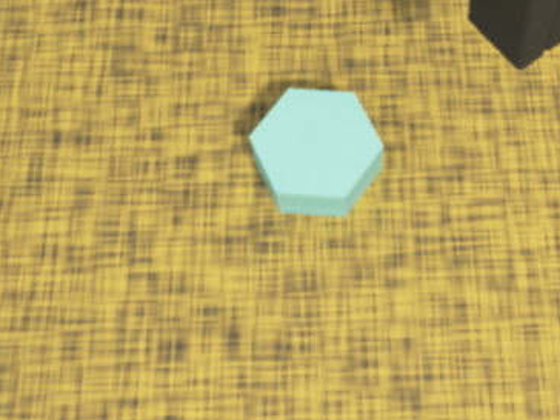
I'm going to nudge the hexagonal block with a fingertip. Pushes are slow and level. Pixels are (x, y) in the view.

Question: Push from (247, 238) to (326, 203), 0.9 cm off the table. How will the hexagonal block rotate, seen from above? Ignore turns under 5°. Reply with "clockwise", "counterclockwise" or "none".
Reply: counterclockwise
